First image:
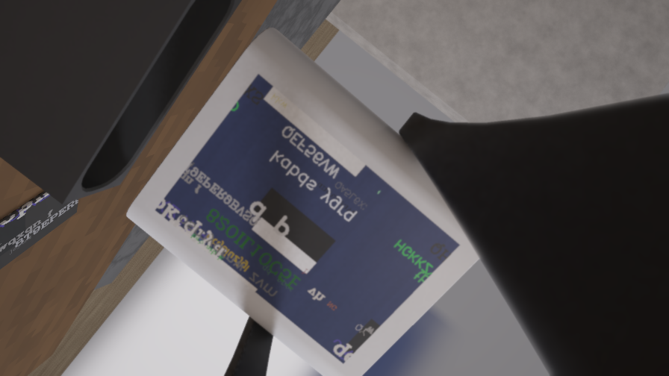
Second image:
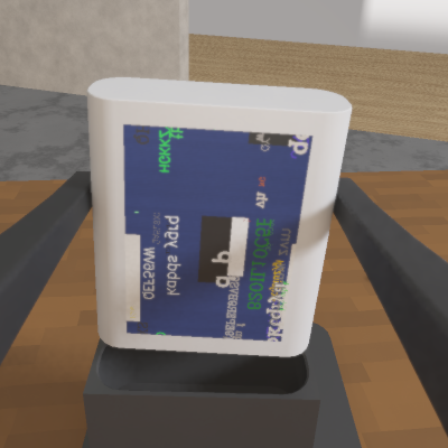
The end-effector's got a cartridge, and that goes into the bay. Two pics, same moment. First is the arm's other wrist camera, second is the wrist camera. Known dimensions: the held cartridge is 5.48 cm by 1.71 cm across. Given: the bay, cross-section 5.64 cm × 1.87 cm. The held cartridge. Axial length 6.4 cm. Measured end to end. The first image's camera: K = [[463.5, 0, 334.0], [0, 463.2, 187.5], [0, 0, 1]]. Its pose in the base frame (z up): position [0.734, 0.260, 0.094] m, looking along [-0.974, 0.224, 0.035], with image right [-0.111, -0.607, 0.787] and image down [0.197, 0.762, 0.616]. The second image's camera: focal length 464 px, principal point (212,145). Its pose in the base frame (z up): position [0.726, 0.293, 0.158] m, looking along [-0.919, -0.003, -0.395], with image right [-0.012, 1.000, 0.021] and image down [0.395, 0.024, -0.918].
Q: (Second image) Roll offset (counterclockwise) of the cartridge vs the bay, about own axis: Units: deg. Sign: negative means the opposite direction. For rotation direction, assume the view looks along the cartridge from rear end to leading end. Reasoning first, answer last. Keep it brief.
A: Across its leading end, its midline runs from (100,321) to (307,332)
Matched to the bay, that would run from (100,321) to (307,332)
So it's rolled about 0°
Answer: 0
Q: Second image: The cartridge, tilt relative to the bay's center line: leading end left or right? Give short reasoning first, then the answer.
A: Leading end at (204,327)
50 mm back along its center line: (215,154)
If it were straight, that would be at (207,154)
The difference has a component of 8.7 px right
At about 4.5 px/mm, that's 8.7 / 4.5 = 1.9 mm
Its rear end leans asin(1.9 / 50) = 2° that way, so its leading end points left
Answer: Left
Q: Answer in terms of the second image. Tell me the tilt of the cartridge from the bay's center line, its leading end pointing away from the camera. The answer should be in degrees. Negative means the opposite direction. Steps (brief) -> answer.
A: Leading end at (204,327)
50 mm back along its center line: (215,154)
If it were straight, that would be at (207,154)
The difference has a component of 0.8 px away from the camera
At about 1.86 px/mm, that's 0.8 / 1.86 = 0.4 mm
Its rear end leans asin(0.4 / 50) = 0° that way
Answer: 0
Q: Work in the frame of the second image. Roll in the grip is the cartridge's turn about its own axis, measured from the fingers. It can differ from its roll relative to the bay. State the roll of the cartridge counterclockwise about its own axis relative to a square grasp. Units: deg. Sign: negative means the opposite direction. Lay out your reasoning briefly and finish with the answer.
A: Across its leading end, its midline runs from (100,321) to (307,332)
Square in the fingers, that would run from (100,321) to (307,332)
So it's rolled about 0°
Answer: 0
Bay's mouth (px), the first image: (159,92)
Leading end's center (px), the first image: (201,126)
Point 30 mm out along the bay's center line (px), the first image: (264,174)
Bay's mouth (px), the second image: (203,360)
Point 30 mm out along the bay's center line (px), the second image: (204,272)
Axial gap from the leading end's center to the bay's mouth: 12.1 mm
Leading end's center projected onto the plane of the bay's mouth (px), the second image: (203,360)
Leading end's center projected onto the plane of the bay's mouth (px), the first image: (159,93)
